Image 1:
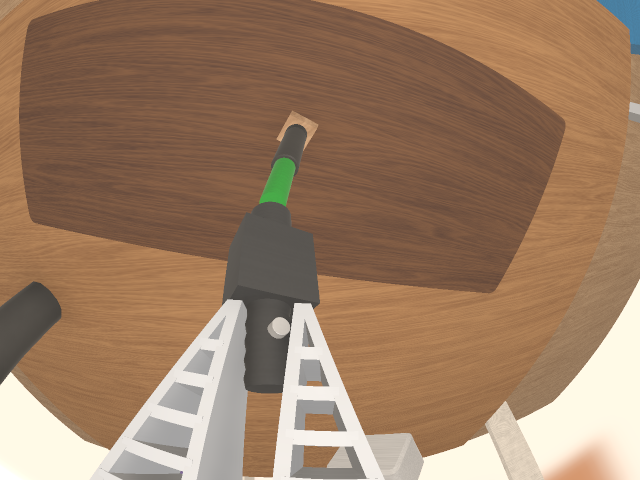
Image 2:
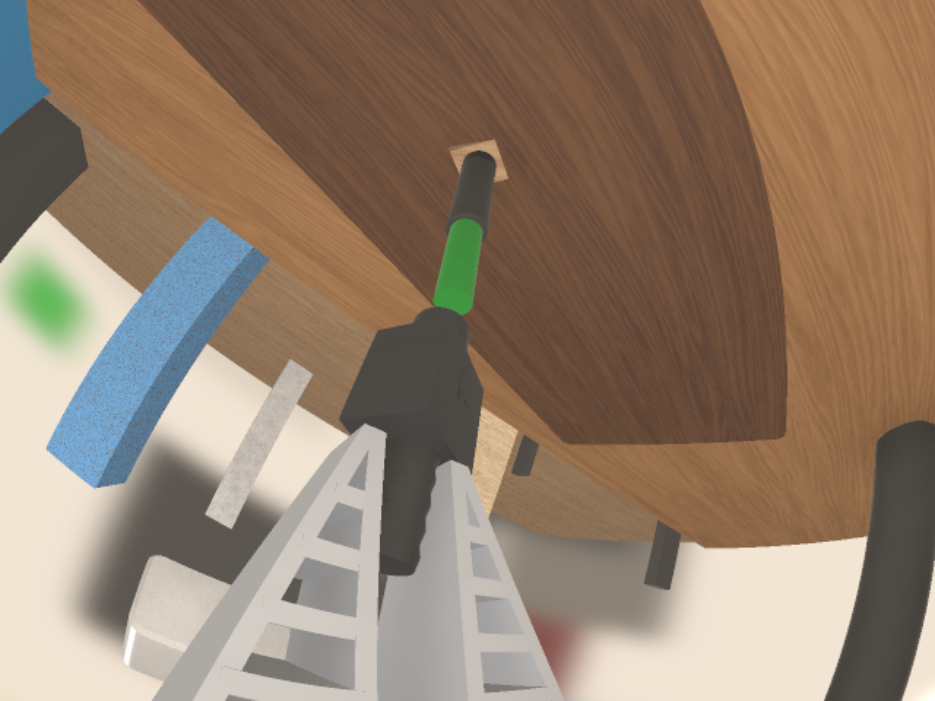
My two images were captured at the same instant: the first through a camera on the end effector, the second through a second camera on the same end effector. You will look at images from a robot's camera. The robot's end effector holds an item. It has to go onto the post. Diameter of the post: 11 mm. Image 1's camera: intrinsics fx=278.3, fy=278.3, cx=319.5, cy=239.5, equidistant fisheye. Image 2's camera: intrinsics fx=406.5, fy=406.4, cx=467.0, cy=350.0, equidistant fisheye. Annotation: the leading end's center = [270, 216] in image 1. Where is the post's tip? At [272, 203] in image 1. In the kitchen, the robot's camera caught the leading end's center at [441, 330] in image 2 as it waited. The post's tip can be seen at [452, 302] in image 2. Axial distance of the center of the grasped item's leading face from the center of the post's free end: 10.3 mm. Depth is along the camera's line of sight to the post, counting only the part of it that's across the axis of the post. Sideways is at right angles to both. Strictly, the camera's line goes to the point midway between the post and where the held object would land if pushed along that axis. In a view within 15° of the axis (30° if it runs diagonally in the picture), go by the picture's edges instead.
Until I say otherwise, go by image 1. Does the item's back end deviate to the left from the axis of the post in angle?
no

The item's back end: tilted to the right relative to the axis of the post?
yes

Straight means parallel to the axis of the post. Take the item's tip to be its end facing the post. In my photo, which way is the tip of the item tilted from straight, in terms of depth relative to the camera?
Toward the camera

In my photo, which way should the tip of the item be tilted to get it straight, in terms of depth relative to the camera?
Away from the camera

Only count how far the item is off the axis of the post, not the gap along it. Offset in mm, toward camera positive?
1 mm

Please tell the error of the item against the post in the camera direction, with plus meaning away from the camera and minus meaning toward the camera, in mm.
-1 mm
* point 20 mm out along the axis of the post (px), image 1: [262, 235]
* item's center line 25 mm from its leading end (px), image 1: [268, 271]
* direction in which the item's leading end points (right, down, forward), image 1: [-0.09, -0.74, 0.66]
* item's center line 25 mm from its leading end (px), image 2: [421, 402]
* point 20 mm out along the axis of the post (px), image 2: [442, 360]
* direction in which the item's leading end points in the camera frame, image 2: [0.13, -0.66, 0.74]
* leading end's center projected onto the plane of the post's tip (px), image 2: [446, 302]
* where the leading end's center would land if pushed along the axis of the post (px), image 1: [275, 201]

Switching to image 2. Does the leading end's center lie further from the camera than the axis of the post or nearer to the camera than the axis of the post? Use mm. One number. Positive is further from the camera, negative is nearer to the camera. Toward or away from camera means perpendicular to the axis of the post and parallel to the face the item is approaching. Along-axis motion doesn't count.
0

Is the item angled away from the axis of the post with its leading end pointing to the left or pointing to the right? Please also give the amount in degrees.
right, 2.8°

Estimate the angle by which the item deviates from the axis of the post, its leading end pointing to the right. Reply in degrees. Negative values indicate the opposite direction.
+2.8
